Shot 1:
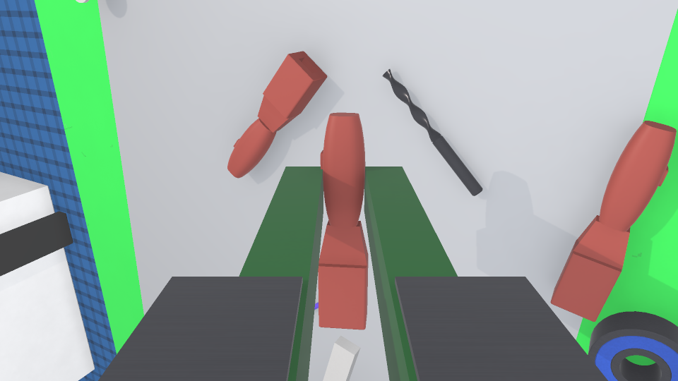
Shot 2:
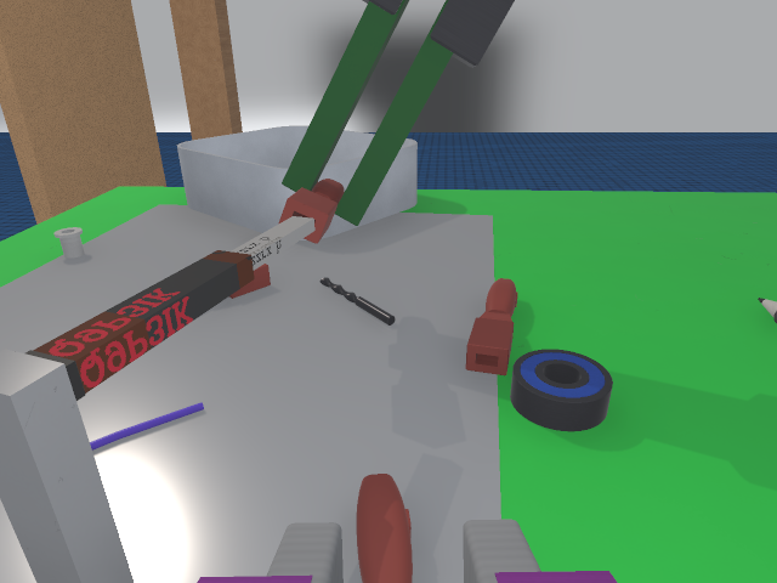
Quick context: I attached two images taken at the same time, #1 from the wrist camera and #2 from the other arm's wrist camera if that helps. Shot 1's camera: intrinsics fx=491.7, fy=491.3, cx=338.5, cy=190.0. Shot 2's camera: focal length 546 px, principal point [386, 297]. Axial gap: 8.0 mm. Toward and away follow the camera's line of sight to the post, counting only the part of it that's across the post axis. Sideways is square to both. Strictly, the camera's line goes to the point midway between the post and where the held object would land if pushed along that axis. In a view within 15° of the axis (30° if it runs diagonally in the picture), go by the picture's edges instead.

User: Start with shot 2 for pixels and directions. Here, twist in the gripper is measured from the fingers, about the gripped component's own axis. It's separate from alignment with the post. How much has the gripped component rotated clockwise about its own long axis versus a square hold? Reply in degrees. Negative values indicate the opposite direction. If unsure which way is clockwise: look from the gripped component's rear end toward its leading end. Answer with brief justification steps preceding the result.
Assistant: Across its leading end, its midline runs from [282, 212] to [323, 230]
Square in the fingers, that would run from [283, 210] to [322, 232]
So it's rolled about 6° clockwise
Answer: +6
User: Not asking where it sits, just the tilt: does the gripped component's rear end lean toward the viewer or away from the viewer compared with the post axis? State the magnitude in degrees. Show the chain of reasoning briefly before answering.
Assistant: Leading end at [302, 221]
50 mm back along its center line: [325, 197]
If it were straight, that would be at [356, 189]
The difference has a component of 28.4 px away from the viewer
At about 1.88 px/mm, that's 28.4 / 1.88 = 15.1 mm
Its rear end leans asin(15.1 / 50) = 18° that way, so its leading end points toward the viewer
Answer: 18° away
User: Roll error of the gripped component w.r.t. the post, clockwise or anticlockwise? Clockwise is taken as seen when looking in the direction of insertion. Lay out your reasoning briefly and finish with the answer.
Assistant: Across its leading end, its midline runs from [282, 212] to [323, 230]
Matched to the post, that would run from [281, 220] to [324, 221]
So it's rolled about 23° anticlockwise
Answer: anticlockwise
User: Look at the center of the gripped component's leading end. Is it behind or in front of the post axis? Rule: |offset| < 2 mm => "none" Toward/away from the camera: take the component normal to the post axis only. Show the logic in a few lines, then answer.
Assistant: Shot 2: leading end at [302, 221], post at [303, 223]
Shot 1: leading end at [343, 319], post at [347, 345]
Let g be the gap along the axis, d the offset away from shot 2's camera, and s the offset downward in shot 2
s ≈ -0.9 mm
In shot 2 it looks 0.0 mm out along the axis: 0.57 g - 0.82 d = 0.0
In shot 1 it looks 8.0 mm out along the axis: 0.7 g + 0.53 d + 0.48 s = 8.0
Solving: g = 7.9 mm, d = 5.5 mm
Answer: behind
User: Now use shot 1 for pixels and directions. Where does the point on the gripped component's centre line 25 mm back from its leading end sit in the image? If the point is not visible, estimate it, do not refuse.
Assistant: [343, 257]
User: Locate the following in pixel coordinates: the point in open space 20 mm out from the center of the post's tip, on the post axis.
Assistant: [360, 305]
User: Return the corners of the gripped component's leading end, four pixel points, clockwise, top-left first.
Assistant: [323, 309], [367, 311], [365, 330], [318, 327]
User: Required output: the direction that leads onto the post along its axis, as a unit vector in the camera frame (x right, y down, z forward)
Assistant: [-0.22, 0.84, 0.49]
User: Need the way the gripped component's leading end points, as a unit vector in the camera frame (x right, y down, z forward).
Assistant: [0.00, 0.96, 0.29]
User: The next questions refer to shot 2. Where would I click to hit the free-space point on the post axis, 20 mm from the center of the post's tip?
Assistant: [328, 208]
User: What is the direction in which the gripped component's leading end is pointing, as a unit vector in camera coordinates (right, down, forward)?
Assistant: [-0.06, 0.35, -0.93]
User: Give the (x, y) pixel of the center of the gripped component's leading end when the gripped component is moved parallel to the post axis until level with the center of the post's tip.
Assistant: [292, 227]
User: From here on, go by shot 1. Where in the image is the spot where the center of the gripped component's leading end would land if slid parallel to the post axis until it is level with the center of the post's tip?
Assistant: [338, 334]
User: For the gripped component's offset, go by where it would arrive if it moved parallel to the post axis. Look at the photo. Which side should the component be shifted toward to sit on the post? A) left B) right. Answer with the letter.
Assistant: B
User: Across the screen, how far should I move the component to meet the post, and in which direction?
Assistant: 4.2 mm to the right
